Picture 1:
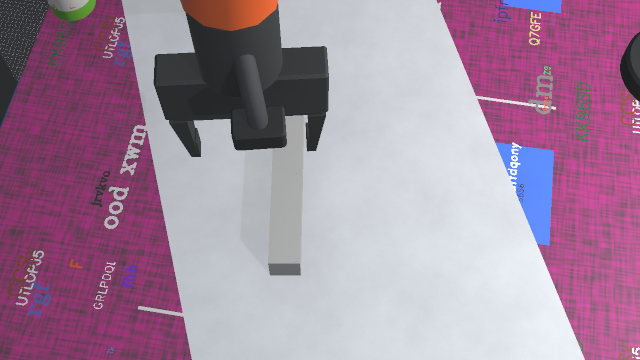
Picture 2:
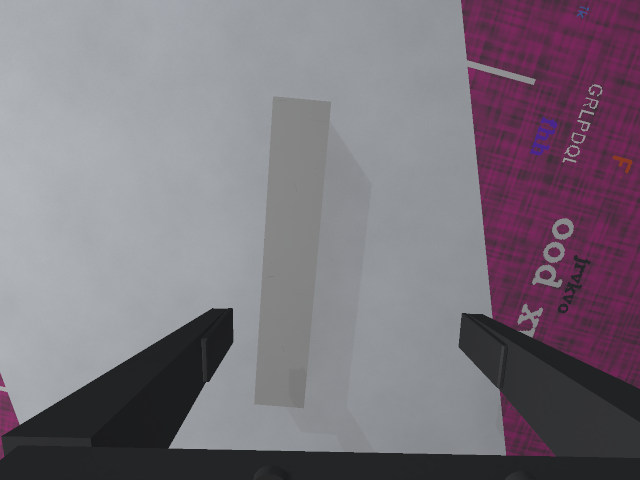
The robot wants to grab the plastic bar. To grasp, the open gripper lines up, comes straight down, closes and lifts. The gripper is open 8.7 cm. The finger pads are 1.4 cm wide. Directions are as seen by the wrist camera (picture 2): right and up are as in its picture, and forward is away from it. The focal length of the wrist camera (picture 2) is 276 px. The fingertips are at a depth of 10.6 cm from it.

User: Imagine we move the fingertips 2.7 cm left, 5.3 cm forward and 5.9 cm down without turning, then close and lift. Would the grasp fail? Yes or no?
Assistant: Yes

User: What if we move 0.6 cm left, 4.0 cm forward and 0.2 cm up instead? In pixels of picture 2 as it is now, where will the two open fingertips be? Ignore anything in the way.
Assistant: (245, 297) and (409, 300)

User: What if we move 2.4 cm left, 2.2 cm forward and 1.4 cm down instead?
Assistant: (197, 341) and (384, 345)
